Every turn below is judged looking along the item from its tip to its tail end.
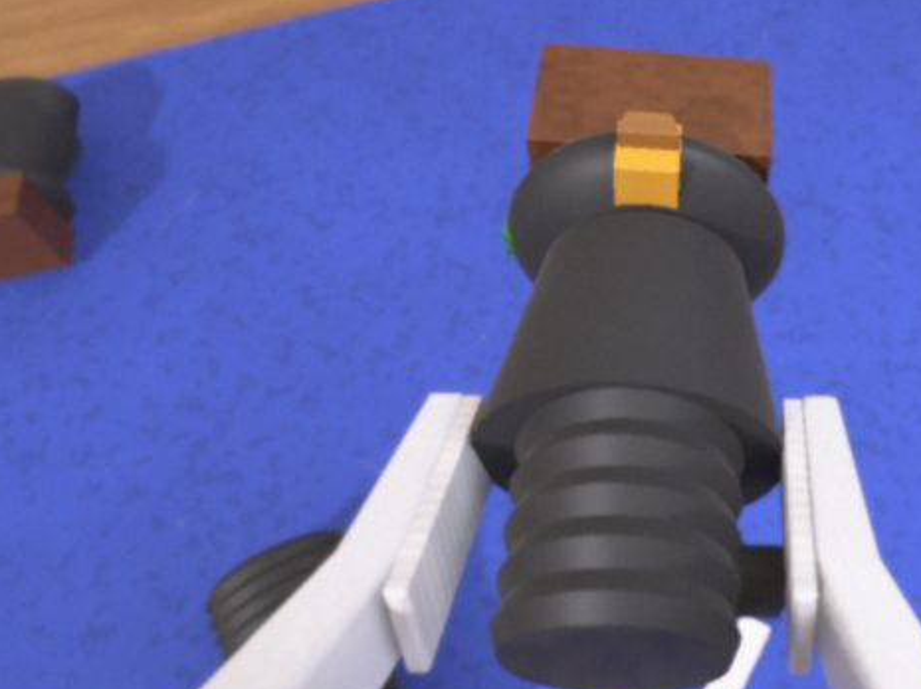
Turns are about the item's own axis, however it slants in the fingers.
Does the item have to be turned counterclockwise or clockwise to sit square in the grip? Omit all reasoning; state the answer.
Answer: Clockwise
